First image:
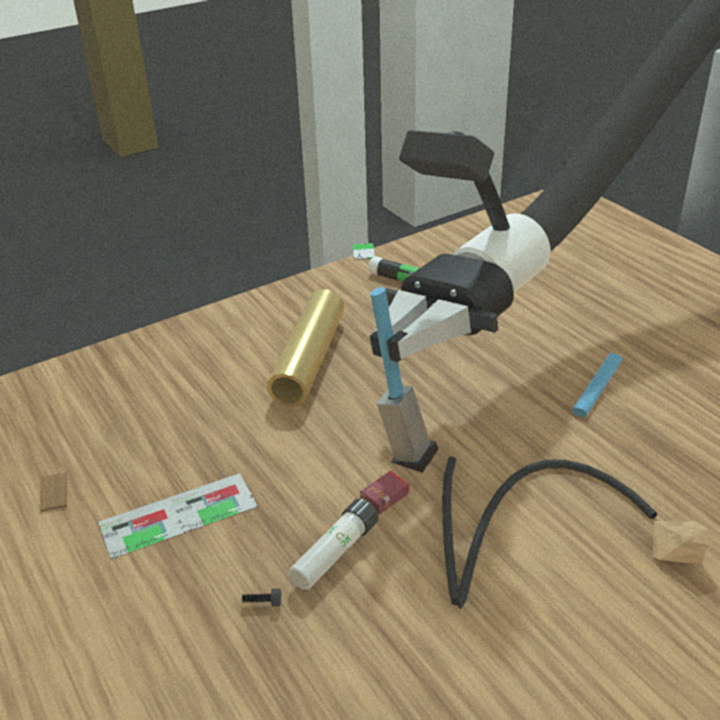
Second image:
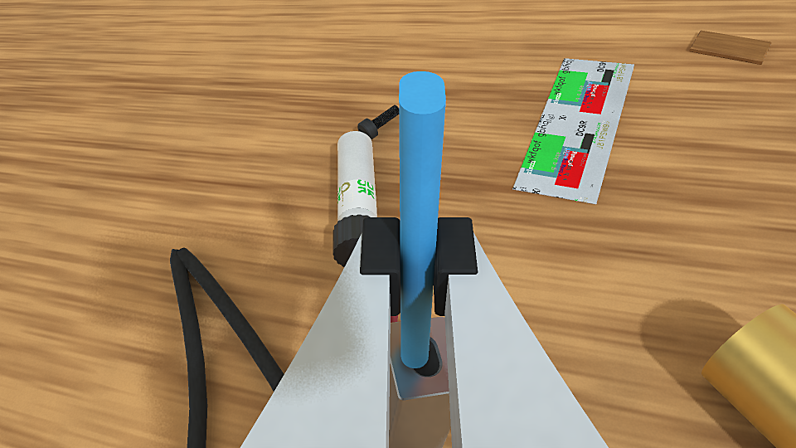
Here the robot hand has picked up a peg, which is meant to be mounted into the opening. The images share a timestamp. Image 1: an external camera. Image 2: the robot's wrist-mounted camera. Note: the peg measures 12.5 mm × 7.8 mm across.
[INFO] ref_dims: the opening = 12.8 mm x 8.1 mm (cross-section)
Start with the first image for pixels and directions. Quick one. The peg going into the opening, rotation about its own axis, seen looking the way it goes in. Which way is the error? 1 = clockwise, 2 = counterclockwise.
1
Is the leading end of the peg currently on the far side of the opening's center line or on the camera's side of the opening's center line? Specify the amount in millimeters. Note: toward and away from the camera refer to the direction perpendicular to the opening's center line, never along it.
camera's side, 3 mm
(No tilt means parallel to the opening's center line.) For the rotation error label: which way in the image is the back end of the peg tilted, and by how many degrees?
Right, 6°
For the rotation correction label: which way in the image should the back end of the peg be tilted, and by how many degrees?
Left, 6°
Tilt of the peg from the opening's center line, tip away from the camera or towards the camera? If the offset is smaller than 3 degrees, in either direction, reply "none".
away
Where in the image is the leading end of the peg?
(396, 393)
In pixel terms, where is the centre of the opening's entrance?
(394, 394)
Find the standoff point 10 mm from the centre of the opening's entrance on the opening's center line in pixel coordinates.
(391, 383)
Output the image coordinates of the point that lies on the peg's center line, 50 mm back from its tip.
(385, 336)
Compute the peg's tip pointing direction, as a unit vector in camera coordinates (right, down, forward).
[0.17, 0.84, 0.51]
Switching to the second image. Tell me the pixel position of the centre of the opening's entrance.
(424, 355)
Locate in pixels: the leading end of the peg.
(414, 348)
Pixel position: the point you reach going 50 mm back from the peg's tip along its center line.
(417, 233)
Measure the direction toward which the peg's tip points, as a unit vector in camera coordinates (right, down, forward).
[0.00, 0.66, 0.75]
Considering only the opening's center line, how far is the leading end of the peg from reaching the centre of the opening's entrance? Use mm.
2 mm
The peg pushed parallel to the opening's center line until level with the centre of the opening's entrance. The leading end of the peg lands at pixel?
(413, 352)
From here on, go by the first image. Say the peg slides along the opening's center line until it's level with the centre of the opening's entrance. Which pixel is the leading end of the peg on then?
(397, 395)
